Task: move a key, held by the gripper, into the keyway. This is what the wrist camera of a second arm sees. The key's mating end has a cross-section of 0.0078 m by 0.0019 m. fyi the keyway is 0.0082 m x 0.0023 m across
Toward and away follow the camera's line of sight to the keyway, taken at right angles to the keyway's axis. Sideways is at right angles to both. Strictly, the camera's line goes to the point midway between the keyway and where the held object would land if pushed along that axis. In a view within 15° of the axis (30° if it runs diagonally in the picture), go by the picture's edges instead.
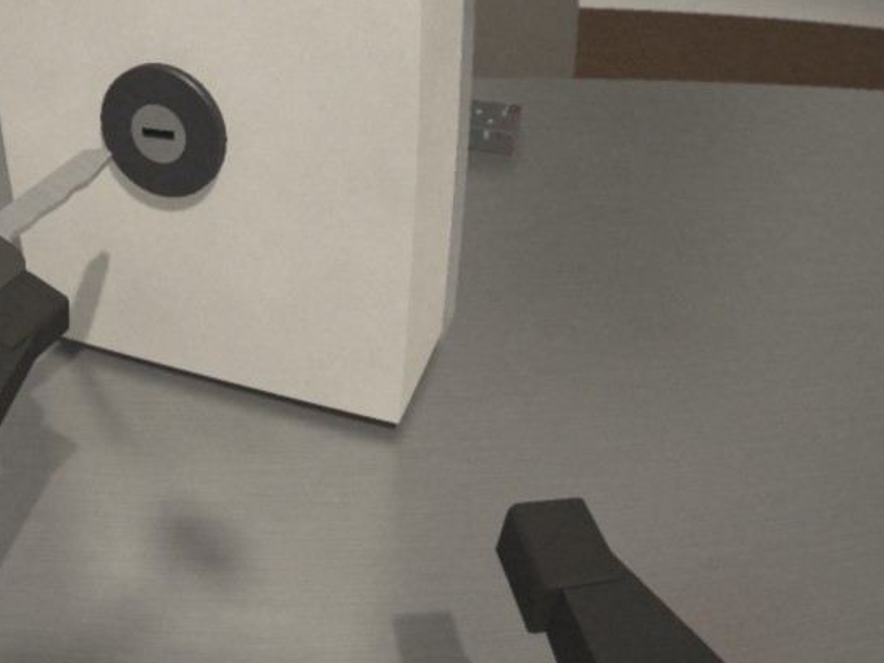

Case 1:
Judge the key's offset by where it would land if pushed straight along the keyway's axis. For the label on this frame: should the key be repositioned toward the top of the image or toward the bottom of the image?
Bottom

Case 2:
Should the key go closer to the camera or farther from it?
Closer

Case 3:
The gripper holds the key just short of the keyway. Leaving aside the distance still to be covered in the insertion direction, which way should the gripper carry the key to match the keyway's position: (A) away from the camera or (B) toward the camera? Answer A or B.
B

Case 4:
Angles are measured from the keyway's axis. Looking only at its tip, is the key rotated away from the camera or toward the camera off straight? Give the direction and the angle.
Toward the camera, 11°

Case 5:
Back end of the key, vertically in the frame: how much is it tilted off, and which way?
2°, down

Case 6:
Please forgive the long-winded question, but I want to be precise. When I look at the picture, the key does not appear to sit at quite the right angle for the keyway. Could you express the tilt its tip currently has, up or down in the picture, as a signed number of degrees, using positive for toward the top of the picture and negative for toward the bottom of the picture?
+2°

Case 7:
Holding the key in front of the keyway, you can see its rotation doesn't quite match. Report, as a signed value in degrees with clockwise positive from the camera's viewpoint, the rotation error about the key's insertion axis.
+18 degrees

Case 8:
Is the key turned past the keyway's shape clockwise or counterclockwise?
clockwise

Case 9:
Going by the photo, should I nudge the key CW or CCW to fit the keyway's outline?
Nudge it 18° CCW.
